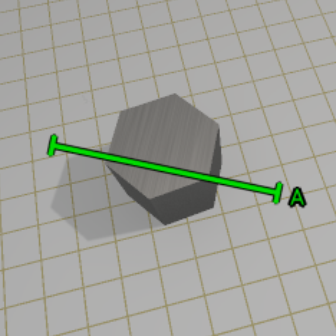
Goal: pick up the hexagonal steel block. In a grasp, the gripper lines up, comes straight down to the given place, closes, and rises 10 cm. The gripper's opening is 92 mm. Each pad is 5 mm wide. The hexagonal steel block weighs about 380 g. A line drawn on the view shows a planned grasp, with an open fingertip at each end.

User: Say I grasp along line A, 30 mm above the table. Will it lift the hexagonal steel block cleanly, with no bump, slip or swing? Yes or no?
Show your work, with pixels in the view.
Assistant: Open fingertips: (52, 145) and (277, 192)
Way in: clear.
The fingers overlap it by 6 mm from their tips.
Width at the pads: 39 mm
Once gripped, the pads press on it head-on.
Weight: about 380 g
Center of mass: (169, 162), 8 mm horizontally from the middle of where it's gripped
The pads can hold that.
Answer: Yes
